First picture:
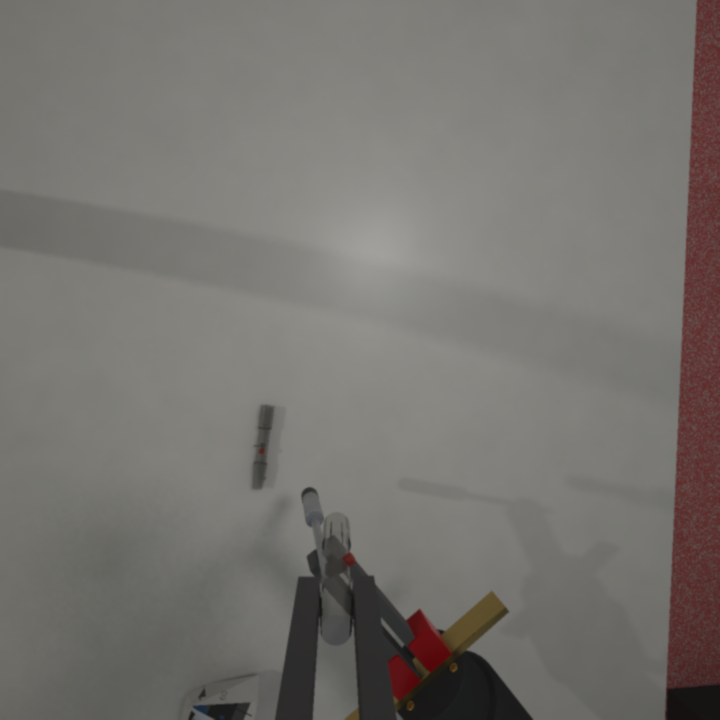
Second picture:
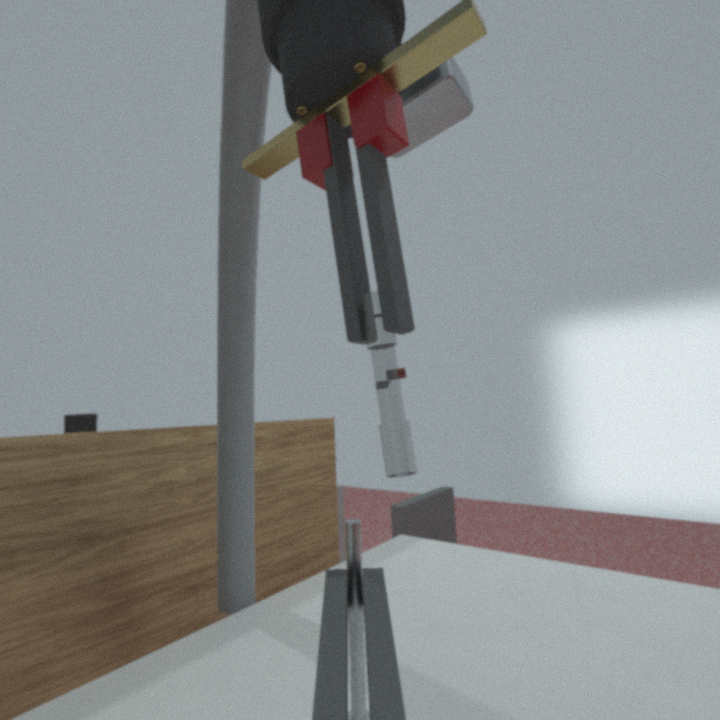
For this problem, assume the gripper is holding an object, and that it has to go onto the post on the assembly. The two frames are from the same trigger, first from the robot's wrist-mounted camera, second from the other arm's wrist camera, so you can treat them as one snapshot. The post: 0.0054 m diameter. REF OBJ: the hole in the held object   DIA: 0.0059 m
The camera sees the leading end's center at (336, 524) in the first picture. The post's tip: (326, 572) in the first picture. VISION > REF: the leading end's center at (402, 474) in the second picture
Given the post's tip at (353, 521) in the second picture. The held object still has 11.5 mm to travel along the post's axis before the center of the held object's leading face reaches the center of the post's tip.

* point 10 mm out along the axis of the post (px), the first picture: (328, 583)
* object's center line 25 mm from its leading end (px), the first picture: (336, 549)
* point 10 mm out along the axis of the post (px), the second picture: (352, 492)
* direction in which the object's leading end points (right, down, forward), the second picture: [0.14, 0.98, -0.15]
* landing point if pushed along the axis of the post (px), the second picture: (403, 503)
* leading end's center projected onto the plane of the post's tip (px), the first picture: (333, 515)
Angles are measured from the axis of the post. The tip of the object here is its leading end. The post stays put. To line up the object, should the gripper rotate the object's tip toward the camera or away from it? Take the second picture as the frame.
Rotate the tip 5° away from the camera.
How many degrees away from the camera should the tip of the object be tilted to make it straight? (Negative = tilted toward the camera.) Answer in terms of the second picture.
5°
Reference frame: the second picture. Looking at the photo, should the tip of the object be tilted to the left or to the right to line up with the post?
To the left.
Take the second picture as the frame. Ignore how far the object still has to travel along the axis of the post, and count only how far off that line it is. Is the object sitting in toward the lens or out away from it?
out
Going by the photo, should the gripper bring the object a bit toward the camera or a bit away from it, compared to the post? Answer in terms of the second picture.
A bit toward the camera, 22.9 mm.
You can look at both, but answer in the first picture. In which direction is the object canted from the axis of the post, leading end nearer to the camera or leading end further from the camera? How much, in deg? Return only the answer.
2 deg further
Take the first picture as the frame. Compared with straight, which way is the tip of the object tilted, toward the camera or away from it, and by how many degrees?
Away from the camera, 2°
